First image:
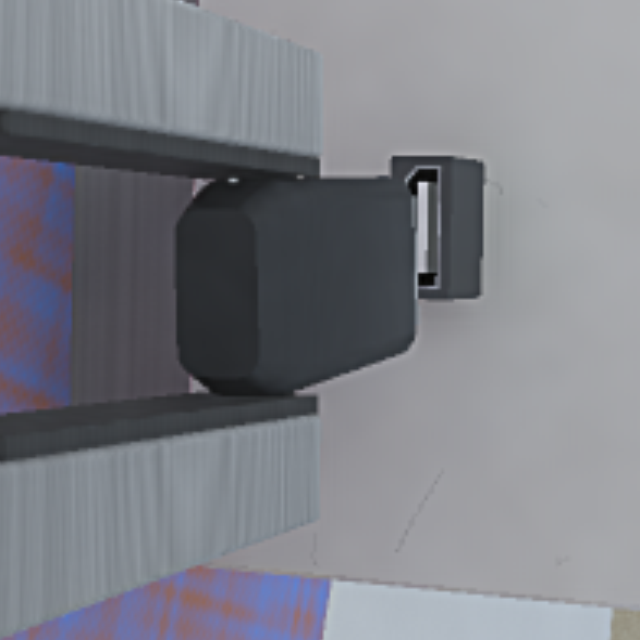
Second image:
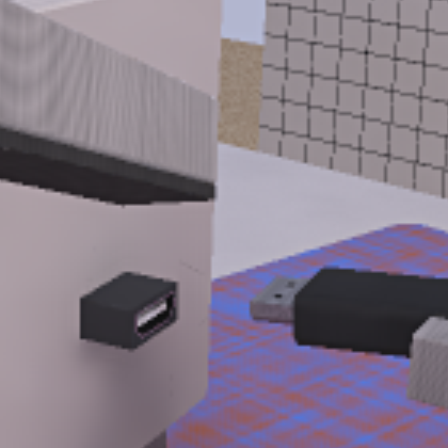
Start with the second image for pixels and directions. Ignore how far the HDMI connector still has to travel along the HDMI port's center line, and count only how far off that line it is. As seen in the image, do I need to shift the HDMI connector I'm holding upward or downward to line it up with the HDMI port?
downward
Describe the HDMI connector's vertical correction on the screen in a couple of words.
Move it down
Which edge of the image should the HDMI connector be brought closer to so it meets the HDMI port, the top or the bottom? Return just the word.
bottom
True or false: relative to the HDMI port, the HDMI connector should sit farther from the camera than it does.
False
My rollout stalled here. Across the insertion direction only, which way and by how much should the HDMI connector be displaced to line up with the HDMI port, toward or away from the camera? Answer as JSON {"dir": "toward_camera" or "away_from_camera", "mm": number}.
{"dir": "toward_camera", "mm": 1.2}
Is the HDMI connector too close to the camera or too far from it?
Too far
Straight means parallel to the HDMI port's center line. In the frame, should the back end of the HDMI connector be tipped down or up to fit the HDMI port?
down
